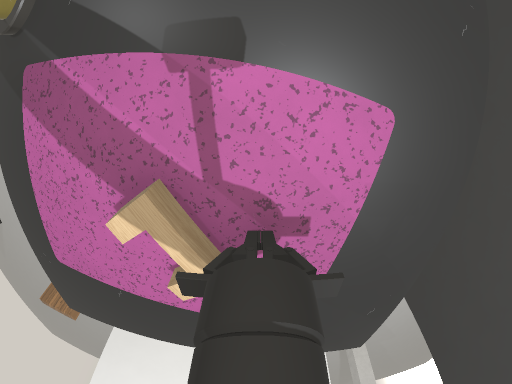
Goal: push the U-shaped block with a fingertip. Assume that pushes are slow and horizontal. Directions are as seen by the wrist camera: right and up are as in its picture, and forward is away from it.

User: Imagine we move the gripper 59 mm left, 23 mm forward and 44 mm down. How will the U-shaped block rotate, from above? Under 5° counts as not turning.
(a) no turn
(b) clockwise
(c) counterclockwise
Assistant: b

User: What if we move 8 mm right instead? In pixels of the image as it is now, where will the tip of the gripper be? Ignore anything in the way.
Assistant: (269, 234)

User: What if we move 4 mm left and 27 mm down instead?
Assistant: (255, 262)
